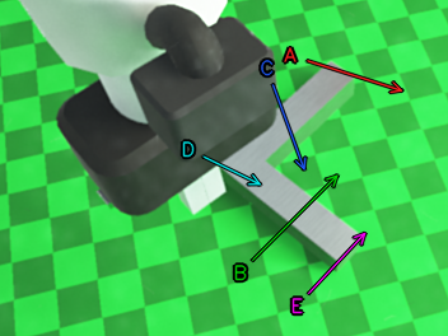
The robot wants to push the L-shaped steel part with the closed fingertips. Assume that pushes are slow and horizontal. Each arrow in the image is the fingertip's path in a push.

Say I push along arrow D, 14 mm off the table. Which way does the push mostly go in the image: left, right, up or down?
right

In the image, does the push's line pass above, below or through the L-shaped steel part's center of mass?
Below it

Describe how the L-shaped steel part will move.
It slides, and turns counterclockwise by about 20° (seen from above).
